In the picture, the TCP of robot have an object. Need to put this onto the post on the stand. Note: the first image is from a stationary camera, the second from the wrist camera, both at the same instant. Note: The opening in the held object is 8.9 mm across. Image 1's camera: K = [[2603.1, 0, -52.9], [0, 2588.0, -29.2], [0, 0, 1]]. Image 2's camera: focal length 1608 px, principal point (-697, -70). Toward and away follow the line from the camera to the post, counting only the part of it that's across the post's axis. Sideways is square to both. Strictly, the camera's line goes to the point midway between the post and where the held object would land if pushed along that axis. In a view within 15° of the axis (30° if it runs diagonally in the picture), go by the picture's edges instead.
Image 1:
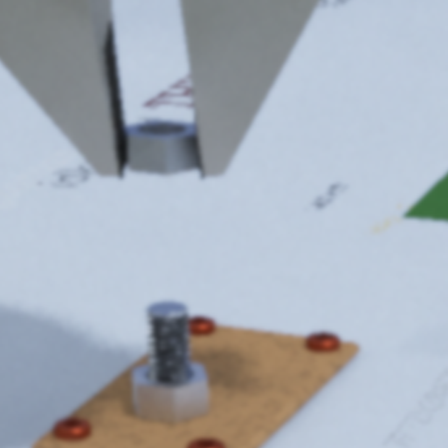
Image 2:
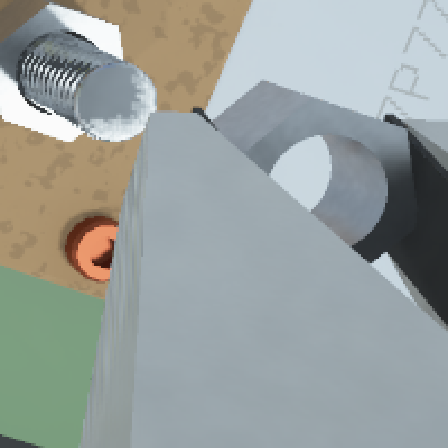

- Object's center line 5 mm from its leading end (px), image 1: (162, 138)
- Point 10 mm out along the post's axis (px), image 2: (168, 130)

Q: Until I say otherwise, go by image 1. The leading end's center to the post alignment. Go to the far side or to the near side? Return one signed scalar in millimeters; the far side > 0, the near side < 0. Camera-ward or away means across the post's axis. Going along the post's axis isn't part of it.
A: -1.2

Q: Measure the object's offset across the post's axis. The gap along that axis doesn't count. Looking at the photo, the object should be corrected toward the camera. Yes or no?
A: Yes
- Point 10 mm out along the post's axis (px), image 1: (165, 255)
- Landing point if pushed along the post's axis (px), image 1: (168, 305)
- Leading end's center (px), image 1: (162, 165)
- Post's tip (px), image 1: (167, 307)
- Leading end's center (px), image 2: (273, 170)

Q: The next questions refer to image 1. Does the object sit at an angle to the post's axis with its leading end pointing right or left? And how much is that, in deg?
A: Left, 1°

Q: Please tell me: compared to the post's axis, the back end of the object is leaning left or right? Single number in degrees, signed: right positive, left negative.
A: 1
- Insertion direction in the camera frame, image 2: [0.04, -0.14, 0.99]
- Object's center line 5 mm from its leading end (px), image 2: (311, 187)
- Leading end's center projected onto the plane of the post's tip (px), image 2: (118, 90)
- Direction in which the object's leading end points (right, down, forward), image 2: [0.02, -0.11, 0.99]
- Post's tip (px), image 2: (116, 103)
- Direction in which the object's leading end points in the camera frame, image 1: [0.03, 0.98, 0.18]

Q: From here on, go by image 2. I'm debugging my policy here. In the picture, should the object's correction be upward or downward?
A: Downward

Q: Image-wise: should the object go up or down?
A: Down
